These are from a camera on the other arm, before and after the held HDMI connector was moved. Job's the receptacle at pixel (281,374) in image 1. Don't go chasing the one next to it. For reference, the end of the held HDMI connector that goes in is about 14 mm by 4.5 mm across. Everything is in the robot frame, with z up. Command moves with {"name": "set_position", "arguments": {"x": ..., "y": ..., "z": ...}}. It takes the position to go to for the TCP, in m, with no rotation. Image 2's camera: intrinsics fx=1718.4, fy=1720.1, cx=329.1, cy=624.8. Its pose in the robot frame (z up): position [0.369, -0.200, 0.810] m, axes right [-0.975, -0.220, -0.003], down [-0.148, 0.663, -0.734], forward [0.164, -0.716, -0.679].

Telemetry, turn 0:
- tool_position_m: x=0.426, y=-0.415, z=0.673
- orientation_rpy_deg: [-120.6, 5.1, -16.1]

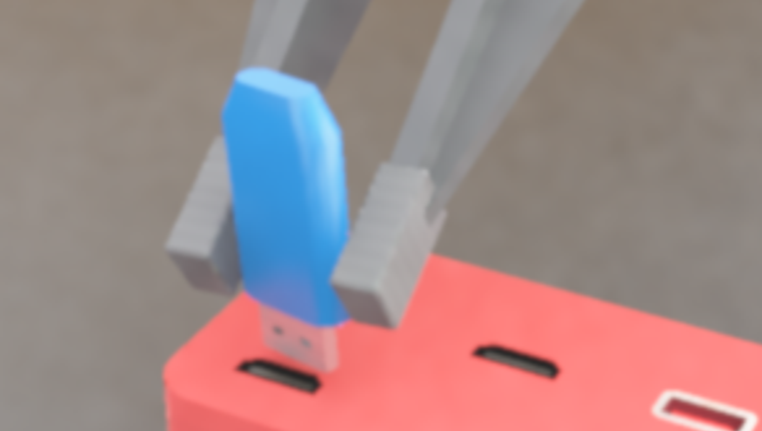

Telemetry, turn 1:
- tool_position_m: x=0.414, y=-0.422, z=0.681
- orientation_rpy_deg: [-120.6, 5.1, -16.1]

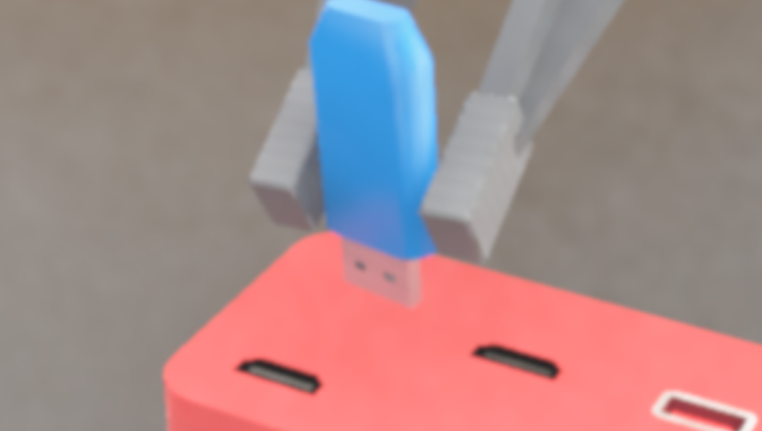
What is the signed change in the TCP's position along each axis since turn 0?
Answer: x=-0.012, y=-0.007, z=0.008
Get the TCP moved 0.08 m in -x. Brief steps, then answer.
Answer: Now at x=0.414, y=-0.422, z=0.681
Move by x=-0.080, y=0.000, z=0.000
x: 0.414 - 0.080 = 0.334
y: -0.422 + 0.000 = -0.422
z: 0.681 + 0.000 = 0.681
Answer: {"name": "set_position", "arguments": {"x": 0.334, "y": -0.422, "z": 0.681}}
